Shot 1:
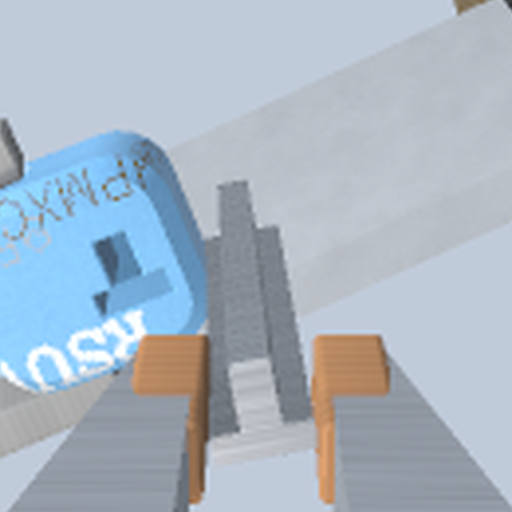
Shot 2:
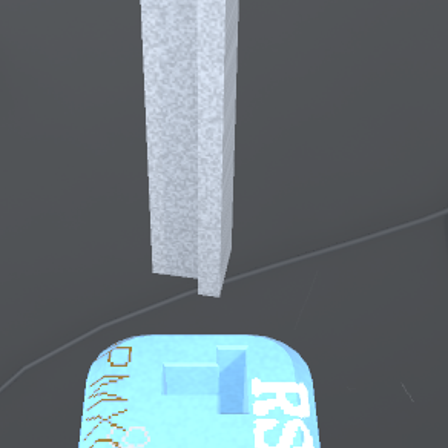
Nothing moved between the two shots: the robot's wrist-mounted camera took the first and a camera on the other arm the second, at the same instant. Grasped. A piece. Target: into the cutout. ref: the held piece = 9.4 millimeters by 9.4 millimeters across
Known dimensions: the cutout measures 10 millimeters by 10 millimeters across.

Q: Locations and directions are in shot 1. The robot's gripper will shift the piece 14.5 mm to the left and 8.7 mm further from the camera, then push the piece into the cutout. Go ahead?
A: Not yet. Roll the piece 11° anticlockwise, as seen from its rear end. Then make that move, and guide it straight in.
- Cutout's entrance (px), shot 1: [124, 272]
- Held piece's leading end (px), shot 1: [239, 217]
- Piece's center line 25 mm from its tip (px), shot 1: [245, 280]
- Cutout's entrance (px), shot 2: [206, 378]
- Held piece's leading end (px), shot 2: [190, 267]
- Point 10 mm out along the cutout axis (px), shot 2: [206, 321]
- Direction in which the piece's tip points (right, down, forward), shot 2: [0.00, 0.76, 0.65]
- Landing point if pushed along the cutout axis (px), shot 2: [190, 281]
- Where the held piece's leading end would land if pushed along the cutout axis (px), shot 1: [238, 212]
